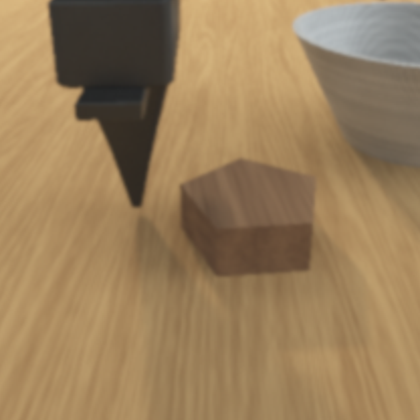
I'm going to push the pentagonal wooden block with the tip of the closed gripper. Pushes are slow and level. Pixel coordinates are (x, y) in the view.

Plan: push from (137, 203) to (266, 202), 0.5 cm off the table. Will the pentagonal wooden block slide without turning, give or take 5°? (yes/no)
no

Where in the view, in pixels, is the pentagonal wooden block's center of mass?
(252, 214)

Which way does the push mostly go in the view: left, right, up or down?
right
